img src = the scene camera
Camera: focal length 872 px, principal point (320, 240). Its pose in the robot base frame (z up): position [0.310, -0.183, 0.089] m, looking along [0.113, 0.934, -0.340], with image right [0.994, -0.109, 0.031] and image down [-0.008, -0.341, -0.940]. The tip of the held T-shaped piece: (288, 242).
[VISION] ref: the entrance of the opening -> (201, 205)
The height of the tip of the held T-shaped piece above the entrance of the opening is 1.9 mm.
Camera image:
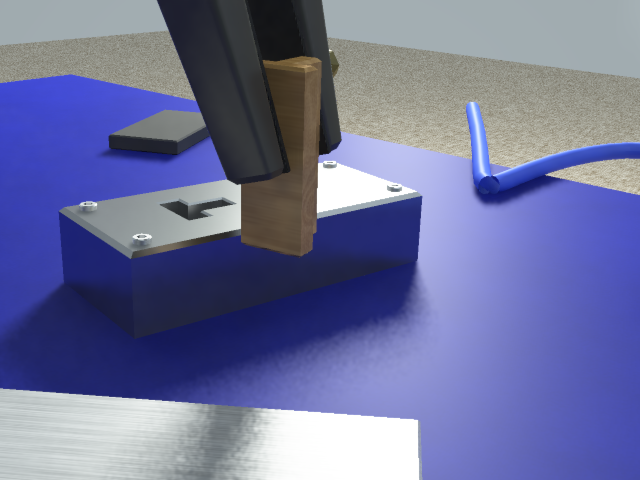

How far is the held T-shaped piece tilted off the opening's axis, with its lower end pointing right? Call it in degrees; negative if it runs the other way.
0
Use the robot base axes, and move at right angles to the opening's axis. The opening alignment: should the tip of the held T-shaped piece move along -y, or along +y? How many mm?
+y, 32.6 mm
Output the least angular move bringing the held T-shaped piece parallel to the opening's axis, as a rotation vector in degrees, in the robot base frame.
[0, 0, 0]
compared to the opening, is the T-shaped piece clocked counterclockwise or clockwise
counterclockwise
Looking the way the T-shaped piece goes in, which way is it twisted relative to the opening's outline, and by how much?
Counterclockwise, 22°
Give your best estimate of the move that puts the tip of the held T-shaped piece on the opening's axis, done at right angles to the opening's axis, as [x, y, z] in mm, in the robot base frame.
[-19.8, 32.6, 0.0]
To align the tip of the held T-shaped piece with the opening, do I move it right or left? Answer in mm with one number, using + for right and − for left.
-20.6
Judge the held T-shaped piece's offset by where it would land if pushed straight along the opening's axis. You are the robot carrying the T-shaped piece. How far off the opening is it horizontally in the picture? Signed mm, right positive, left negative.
+20.6 mm
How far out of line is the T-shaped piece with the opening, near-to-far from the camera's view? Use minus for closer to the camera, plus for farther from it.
-32.1 mm
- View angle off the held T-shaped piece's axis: 70°
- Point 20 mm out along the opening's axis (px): (200, 128)
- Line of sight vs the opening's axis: 72°
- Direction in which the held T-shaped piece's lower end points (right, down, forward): [-0.03, 0.94, 0.34]
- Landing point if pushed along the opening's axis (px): (288, 250)
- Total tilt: 0°
